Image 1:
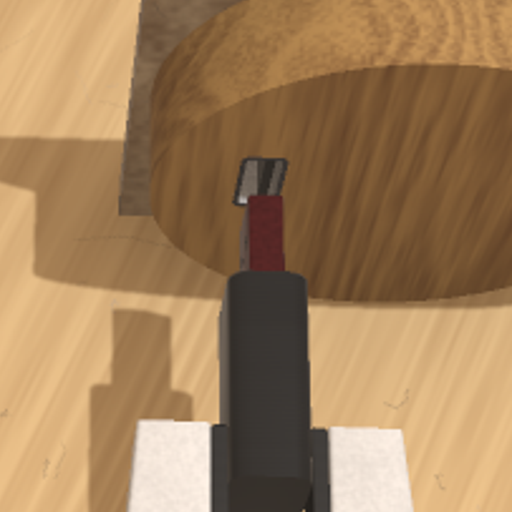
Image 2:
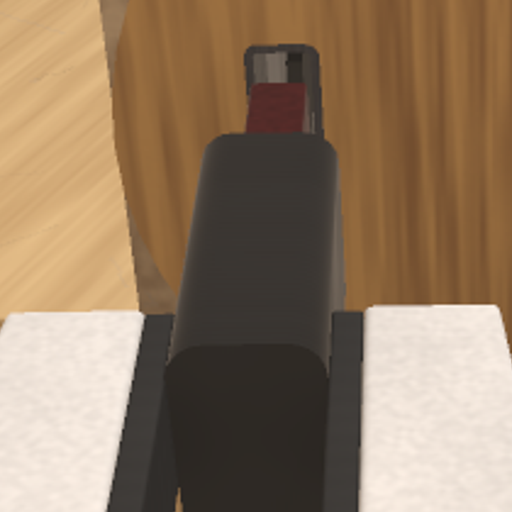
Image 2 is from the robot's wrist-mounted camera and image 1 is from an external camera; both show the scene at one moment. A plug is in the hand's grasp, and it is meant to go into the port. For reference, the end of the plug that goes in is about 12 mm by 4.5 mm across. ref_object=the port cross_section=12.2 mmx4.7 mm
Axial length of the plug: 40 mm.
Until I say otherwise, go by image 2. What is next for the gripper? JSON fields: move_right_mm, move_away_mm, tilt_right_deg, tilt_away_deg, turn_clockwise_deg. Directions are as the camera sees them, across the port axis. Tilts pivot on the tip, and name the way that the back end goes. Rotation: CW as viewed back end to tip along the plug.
{"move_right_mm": 0.0, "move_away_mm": -0.1, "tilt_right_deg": 0, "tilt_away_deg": 0, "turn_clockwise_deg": 0}
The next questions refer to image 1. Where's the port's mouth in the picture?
(260, 182)
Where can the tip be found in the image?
(260, 215)
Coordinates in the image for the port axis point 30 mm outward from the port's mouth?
(263, 388)
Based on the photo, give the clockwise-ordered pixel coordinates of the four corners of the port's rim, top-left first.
(247, 159), (283, 160), (272, 204), (237, 203)
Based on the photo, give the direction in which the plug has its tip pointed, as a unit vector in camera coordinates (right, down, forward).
[0.05, -0.91, 0.42]
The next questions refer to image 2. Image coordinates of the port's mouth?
(286, 119)
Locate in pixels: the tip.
(283, 148)
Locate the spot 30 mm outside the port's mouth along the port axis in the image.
(265, 316)
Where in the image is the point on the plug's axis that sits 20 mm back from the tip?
(270, 279)
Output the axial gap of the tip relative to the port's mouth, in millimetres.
4.9
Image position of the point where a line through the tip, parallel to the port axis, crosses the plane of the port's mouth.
(286, 120)
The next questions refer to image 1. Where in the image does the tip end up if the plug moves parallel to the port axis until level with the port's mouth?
(260, 183)
